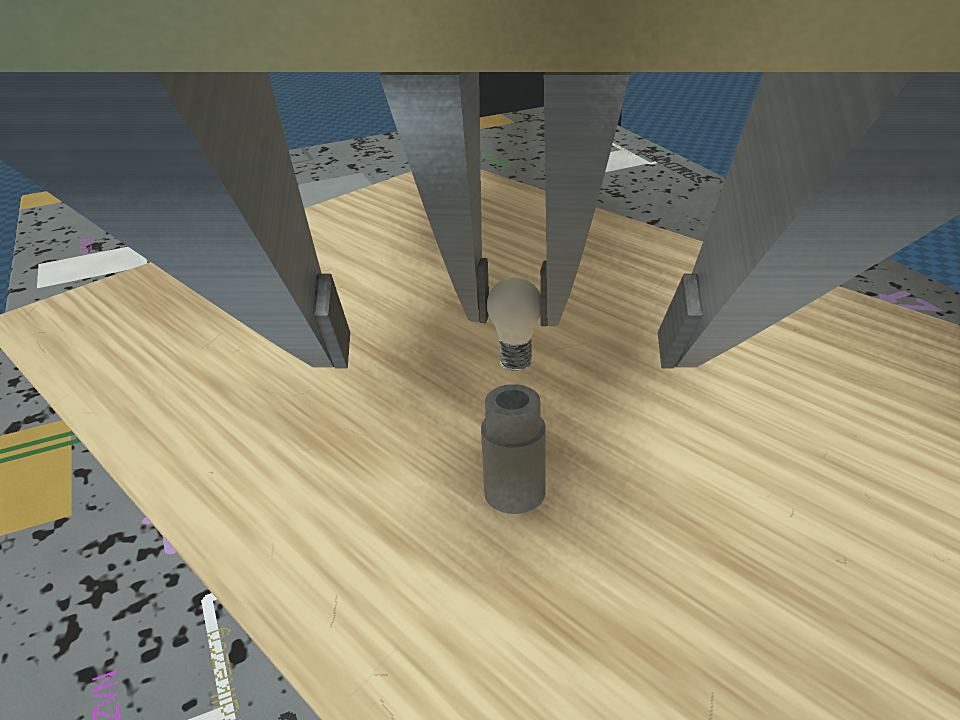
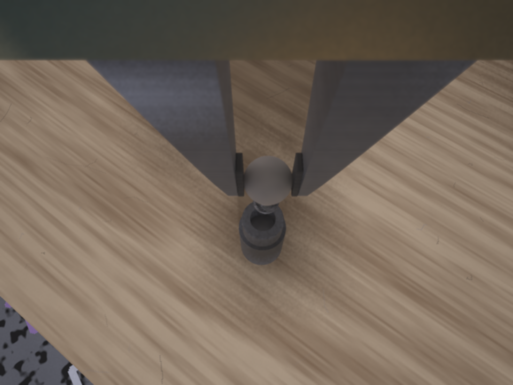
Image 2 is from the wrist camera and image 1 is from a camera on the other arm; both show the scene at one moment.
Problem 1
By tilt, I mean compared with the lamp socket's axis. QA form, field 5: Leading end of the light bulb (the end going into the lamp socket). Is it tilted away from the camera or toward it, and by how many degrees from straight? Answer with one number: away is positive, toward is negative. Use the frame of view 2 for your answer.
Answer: 2°
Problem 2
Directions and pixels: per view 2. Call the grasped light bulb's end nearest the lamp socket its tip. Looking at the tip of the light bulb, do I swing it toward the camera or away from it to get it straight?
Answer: Toward
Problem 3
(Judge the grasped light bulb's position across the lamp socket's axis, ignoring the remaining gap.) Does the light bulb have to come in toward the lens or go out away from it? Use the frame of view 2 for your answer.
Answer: in
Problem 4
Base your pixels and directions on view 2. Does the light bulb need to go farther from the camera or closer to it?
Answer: Closer to the camera, by 3 mm.
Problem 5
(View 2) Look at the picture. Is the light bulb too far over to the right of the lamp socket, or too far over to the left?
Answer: right
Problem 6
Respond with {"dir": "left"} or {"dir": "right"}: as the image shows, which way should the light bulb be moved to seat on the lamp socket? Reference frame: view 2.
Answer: {"dir": "left"}
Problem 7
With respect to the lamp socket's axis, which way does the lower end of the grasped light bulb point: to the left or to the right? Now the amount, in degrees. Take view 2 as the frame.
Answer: 0 deg
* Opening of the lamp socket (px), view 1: [512, 399]
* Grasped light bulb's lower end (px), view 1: [515, 362]
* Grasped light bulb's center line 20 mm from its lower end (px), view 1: [514, 316]
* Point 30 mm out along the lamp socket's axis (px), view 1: [510, 330]
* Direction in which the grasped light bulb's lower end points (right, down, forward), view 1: [0.04, 0.82, 0.58]
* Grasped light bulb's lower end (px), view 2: [266, 202]
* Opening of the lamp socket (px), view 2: [262, 218]
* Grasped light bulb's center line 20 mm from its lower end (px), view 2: [267, 185]
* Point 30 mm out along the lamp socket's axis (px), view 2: [264, 194]
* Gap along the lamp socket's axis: 15 mm
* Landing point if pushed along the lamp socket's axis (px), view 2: [265, 213]
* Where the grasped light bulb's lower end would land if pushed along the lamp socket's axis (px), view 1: [516, 395]
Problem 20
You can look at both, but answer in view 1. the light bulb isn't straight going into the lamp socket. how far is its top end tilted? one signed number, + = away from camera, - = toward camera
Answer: -2°
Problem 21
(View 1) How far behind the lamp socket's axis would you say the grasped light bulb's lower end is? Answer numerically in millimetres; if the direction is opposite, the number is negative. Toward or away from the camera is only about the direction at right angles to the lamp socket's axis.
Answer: 2
